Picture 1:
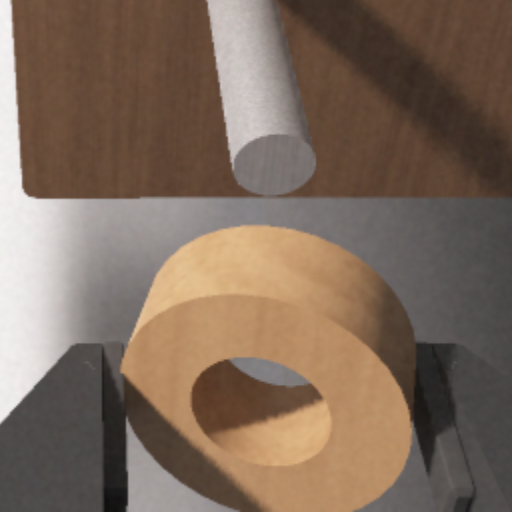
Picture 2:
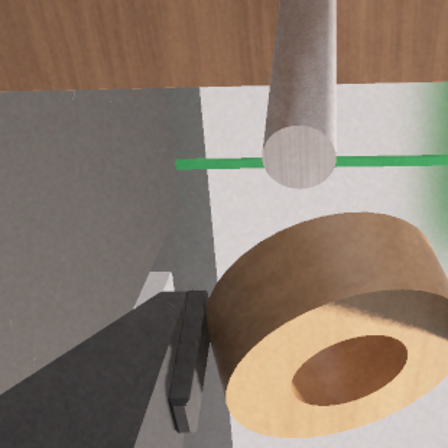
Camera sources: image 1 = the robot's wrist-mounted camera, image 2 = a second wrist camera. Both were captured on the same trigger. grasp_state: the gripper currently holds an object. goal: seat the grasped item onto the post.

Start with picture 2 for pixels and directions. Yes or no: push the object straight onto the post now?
No. Swing the object's rear end 18 deg to the left and 8 deg nearer to the camera, pivoting on its leading end. Shift the object 3.1 mm to the left. Then guide it straight on.
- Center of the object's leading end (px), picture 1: (277, 335)
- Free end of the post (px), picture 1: (274, 165)
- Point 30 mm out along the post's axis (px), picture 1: (319, 397)
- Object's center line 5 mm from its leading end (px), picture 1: (268, 373)
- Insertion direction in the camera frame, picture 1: [0.00, -0.58, 0.81]
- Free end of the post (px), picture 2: (299, 158)
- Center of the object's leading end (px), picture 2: (321, 296)
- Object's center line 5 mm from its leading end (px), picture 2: (335, 333)
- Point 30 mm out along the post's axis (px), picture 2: (289, 331)
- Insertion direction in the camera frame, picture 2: [0.04, -0.74, 0.67]
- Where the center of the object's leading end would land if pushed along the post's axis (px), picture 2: (323, 164)
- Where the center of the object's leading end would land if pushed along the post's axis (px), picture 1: (247, 159)

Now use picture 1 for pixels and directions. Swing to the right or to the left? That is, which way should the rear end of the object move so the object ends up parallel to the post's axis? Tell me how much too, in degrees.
15 deg right

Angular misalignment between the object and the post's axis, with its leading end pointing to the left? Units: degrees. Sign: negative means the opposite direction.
-15

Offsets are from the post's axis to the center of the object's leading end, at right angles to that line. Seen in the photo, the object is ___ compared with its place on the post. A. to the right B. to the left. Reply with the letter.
B

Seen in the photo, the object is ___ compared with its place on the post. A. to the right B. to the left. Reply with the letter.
B
